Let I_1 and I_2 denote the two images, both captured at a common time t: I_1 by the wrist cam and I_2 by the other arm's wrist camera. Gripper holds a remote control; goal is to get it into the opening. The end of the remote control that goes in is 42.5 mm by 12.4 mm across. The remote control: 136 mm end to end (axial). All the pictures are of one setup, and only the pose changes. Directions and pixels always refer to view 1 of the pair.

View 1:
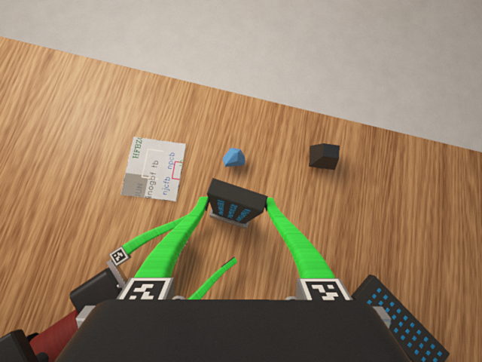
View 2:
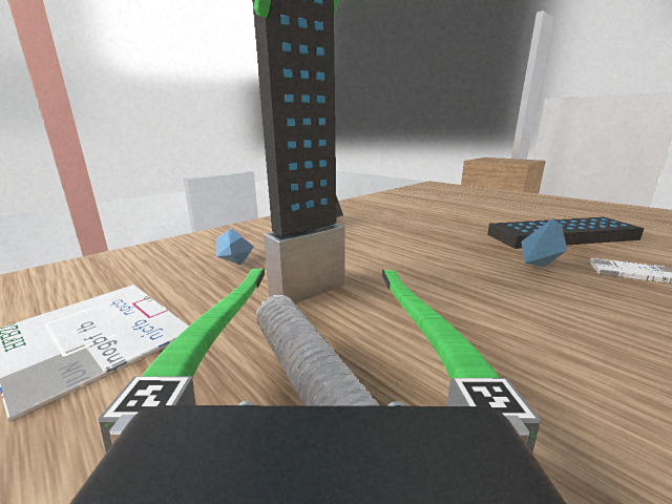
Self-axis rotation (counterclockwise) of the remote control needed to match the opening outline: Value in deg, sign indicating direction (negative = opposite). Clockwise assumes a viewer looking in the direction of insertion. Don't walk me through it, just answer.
0
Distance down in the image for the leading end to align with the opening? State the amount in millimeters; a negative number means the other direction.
0.0
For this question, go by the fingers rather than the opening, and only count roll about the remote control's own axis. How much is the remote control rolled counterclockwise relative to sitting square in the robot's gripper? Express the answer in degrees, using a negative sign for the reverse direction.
-18
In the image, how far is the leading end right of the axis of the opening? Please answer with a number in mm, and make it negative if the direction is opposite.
0.0
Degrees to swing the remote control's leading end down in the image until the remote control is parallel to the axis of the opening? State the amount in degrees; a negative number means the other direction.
0
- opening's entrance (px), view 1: (230, 213)

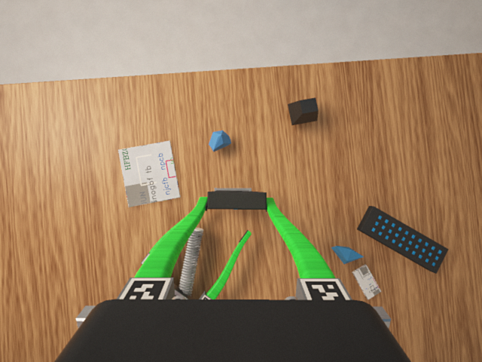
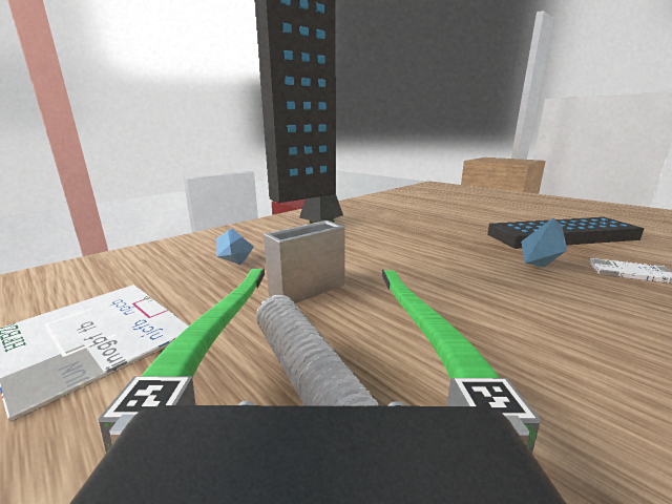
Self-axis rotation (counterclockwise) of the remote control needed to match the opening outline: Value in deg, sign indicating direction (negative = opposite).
0
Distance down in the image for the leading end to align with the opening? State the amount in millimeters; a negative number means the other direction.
0.2
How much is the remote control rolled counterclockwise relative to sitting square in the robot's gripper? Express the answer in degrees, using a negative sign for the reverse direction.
0
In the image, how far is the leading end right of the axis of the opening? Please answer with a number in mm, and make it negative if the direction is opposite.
0.0
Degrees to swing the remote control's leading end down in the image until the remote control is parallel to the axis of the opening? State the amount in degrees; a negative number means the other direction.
0
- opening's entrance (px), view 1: (232, 195)

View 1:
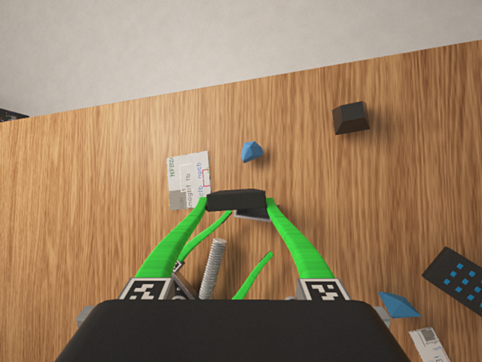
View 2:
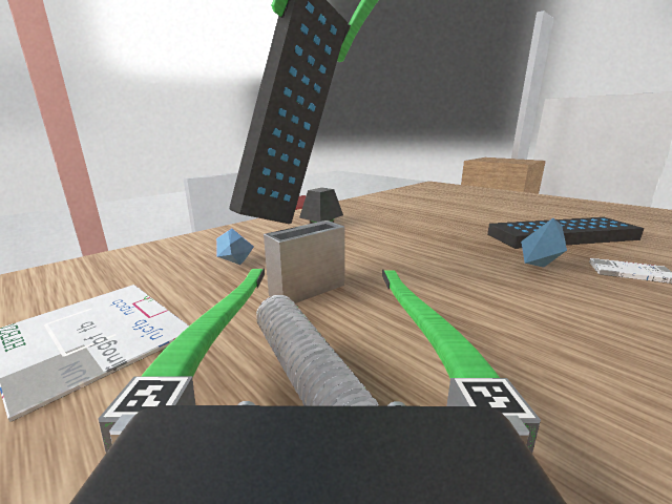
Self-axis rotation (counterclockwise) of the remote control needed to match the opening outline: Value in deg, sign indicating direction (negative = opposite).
-9
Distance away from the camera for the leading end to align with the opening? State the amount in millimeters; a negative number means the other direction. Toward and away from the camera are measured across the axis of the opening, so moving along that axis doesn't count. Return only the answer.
-17.2
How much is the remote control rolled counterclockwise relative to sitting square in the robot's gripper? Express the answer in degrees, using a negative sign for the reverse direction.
4
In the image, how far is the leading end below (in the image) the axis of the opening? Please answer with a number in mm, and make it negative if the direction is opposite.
-23.1
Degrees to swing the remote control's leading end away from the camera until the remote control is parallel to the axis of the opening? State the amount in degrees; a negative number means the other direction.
-21
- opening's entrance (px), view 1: (252, 211)

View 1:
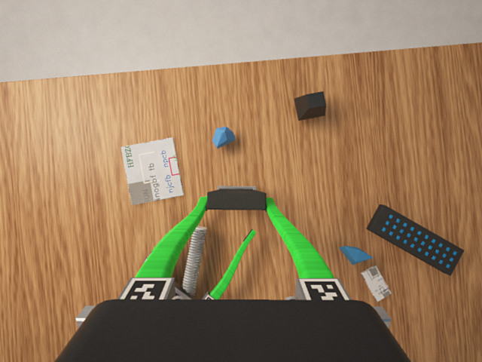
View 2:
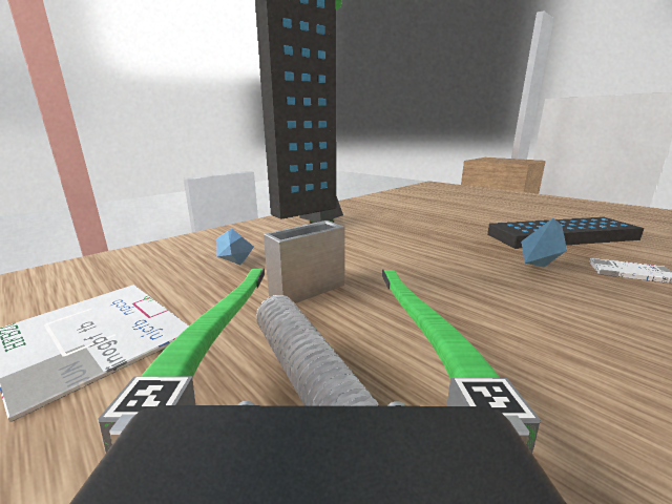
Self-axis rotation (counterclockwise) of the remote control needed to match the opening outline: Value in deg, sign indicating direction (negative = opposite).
0
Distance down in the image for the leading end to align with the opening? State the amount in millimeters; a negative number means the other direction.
0.0
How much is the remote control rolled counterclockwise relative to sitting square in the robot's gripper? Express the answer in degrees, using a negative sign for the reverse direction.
0
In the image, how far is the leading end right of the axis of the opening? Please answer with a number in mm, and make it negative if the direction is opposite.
0.0
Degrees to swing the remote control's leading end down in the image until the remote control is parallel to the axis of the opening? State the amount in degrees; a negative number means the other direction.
0
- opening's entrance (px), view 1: (236, 194)
